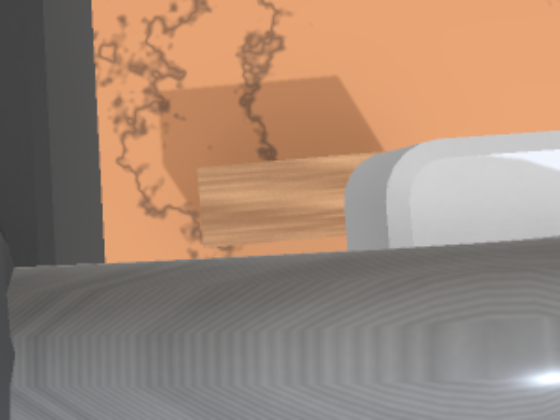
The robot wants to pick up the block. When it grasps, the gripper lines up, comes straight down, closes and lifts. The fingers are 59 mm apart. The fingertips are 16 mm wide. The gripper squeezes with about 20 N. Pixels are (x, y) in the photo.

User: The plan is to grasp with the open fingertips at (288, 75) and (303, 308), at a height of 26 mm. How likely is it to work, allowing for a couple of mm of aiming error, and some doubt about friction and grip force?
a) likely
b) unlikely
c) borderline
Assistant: c
